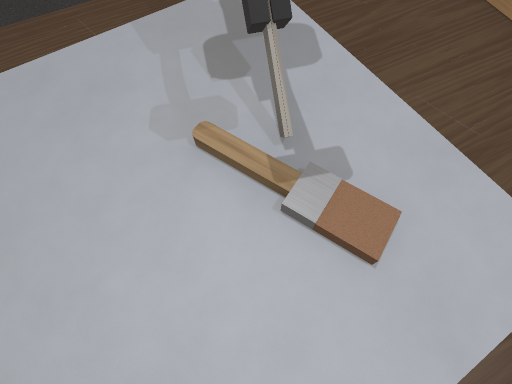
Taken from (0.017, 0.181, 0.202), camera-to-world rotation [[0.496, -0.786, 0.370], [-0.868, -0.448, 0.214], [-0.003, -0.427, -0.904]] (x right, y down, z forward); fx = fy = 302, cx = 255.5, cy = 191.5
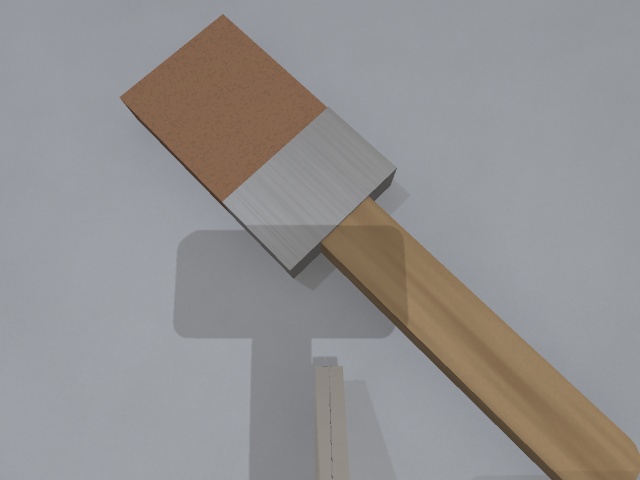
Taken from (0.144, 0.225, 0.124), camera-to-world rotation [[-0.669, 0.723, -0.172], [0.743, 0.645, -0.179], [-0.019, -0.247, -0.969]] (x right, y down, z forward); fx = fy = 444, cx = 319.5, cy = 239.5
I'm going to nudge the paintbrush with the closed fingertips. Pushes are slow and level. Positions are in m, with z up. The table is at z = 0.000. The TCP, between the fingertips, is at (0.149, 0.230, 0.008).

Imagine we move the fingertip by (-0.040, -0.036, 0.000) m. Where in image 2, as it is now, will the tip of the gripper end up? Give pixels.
(328, 183)

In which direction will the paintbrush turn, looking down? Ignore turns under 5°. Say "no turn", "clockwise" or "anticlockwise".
no turn

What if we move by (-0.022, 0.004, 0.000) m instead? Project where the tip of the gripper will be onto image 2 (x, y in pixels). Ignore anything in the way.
(397, 327)

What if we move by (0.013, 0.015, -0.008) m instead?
(338, 466)

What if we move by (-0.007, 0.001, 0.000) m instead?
(352, 366)
